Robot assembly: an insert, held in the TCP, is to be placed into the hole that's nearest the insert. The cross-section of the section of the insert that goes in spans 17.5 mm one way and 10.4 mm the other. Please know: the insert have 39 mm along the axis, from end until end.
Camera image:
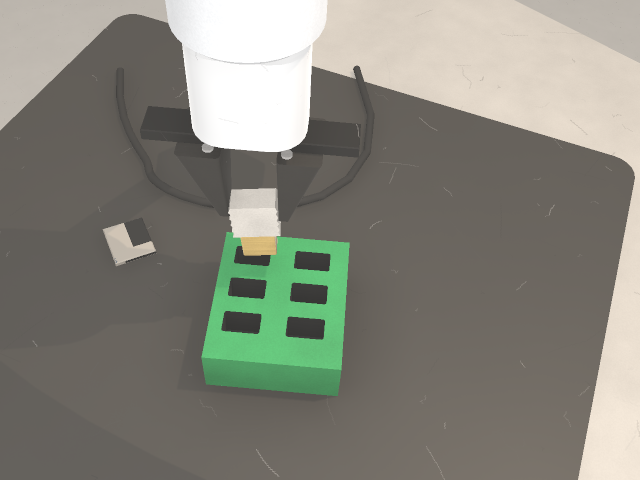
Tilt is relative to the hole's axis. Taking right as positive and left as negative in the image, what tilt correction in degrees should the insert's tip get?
-5°
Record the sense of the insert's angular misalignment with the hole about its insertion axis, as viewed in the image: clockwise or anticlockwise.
anticlockwise
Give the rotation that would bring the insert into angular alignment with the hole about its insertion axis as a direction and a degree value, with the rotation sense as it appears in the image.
clockwise 5 deg
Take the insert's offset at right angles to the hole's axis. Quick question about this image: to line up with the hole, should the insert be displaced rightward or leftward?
It should be displaced leftward.
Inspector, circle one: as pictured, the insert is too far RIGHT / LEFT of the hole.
Right
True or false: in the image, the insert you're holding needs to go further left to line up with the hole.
True
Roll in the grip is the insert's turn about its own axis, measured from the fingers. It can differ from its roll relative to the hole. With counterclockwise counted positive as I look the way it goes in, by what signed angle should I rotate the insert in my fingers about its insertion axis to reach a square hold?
-5°
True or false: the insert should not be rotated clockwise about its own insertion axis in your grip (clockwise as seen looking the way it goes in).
False
